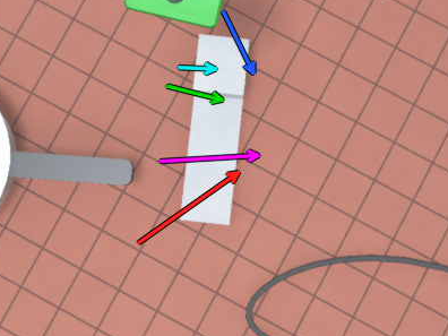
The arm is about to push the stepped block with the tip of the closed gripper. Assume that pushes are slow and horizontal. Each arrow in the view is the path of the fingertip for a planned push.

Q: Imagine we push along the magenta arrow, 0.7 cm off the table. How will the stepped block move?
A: It slides, and turns counterclockwise by about 45° (seen from above).
